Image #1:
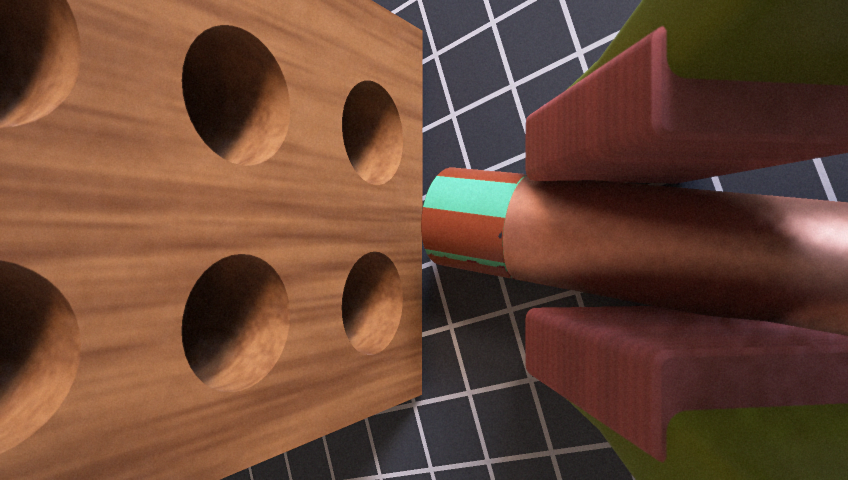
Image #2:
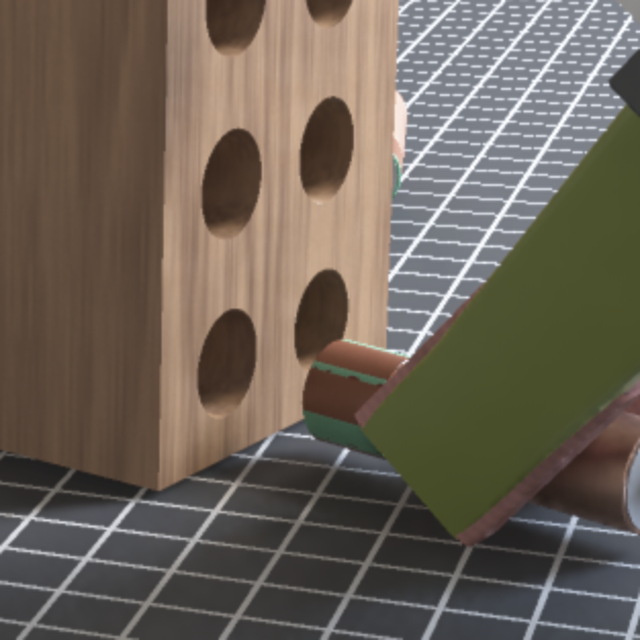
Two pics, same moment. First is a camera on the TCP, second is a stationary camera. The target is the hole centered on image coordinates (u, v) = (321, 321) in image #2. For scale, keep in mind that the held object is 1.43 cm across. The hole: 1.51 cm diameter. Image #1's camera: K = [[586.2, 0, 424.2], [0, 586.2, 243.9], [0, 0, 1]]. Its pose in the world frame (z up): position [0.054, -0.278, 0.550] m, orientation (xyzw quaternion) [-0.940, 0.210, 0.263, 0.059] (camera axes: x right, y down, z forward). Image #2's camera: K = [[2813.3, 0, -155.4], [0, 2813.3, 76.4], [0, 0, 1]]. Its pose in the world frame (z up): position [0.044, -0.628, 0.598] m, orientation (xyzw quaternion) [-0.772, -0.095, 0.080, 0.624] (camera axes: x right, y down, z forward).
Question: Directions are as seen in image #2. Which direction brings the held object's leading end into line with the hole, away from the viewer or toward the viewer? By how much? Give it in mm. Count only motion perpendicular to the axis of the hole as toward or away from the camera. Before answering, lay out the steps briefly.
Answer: Image #2: leading end at (333, 390), hole at (321, 321)
Image #1: leading end at (445, 216), hole at (374, 133)
Let g be the gap along the axis, d the offset away from image #2's camera, and s the offset downward in image #2
s ≈ 9.0 mm
In image #2 it looks 3.3 mm out along the axis: 0.88 g + 0.47 d - 0.01 s = 3.3
In image #1 it looks 13.0 mm across the axis (down is positive): -0.84 d + 0.54 s = 13.0
Solving: g = 9.0 mm, d = -9.7 mm
Answer: 9.7 mm away
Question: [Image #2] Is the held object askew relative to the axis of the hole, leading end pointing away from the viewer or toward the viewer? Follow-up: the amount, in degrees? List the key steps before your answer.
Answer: If it were straight, the held object would be seen about 62° from end-on
It's seen about 54° from end-on
Its rear end leans 62 - 54 = 8° toward the viewer, so its leading end points away from the viewer
Answer: 8° away
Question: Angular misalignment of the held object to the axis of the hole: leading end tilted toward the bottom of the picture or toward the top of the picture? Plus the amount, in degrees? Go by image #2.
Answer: 2° up
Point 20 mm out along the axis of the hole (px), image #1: (500, 118)
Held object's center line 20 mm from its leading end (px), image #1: (579, 235)
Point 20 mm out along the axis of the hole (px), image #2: (449, 347)
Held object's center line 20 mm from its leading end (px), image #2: (454, 424)
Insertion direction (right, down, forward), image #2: [-0.77, -0.13, 0.62]
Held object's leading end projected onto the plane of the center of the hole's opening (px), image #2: (275, 377)
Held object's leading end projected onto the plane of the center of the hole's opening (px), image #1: (394, 217)
